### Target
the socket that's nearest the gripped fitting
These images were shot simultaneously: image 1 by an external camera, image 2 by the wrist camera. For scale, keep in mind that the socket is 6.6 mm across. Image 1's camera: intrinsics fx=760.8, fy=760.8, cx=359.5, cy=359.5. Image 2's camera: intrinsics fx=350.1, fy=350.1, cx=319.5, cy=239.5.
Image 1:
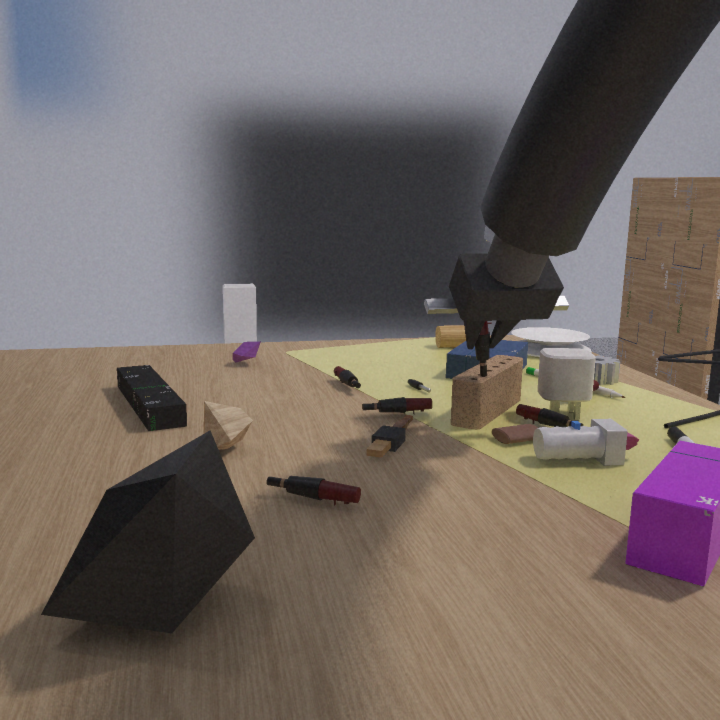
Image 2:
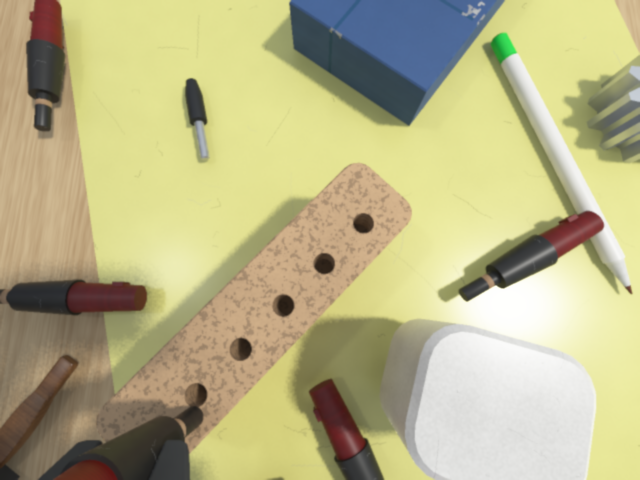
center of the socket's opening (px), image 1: (481, 374)
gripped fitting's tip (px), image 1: (483, 375)
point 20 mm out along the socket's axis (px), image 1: (482, 351)
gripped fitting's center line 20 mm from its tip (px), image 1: (482, 353)
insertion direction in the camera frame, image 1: [-0.02, 0.97, 0.22]
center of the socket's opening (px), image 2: (195, 395)
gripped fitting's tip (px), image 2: (194, 416)
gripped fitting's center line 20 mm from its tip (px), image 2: (151, 449)
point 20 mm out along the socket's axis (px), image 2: (165, 417)
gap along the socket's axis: 0.6 mm
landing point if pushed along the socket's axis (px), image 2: (195, 415)
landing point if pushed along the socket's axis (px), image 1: (483, 376)
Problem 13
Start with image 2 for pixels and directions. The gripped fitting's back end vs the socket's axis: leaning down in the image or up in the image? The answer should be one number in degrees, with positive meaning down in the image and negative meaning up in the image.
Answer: +3
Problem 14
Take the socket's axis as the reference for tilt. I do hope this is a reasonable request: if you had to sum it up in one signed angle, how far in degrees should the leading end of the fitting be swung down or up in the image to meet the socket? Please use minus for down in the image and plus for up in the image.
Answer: -3°
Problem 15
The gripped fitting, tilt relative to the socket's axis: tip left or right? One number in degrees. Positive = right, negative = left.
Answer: +8
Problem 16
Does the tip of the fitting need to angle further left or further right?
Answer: Further left
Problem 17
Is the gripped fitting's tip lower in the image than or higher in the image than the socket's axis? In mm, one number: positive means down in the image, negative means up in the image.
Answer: +5.5
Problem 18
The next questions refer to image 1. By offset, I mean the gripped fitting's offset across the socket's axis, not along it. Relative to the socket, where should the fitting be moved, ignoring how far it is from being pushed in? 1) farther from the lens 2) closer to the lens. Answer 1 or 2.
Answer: 1
